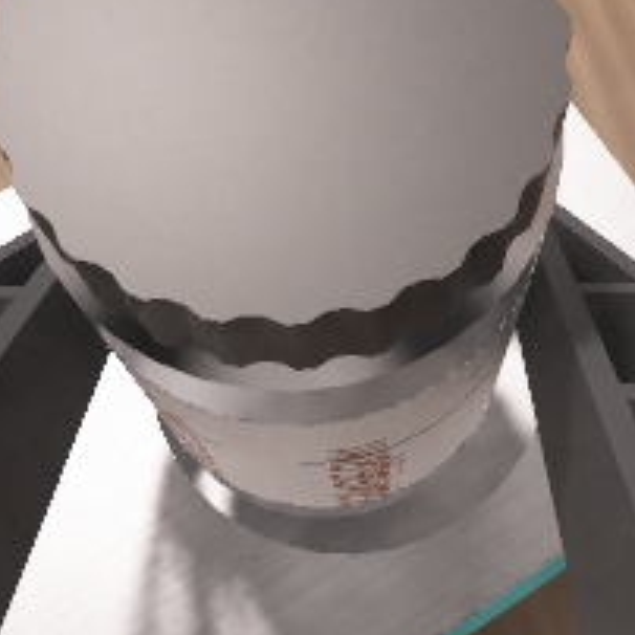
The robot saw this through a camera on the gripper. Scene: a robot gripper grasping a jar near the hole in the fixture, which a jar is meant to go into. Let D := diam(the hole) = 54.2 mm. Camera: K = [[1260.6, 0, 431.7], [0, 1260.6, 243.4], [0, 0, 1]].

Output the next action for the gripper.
It's lined up and straight, so push it straight in.

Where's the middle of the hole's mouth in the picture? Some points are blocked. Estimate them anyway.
[350, 350]

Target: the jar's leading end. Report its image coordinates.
[328, 348]

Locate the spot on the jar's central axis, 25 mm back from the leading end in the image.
[319, 290]

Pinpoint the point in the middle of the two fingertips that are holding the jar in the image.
[318, 261]

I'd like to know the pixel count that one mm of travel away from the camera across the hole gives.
7.1

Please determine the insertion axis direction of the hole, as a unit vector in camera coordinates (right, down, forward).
[-0.04, 0.35, 0.94]

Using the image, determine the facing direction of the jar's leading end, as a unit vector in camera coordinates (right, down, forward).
[-0.03, 0.35, 0.94]

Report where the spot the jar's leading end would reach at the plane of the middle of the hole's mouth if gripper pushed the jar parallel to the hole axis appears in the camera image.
[328, 349]

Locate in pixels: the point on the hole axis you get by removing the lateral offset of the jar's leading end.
[350, 349]
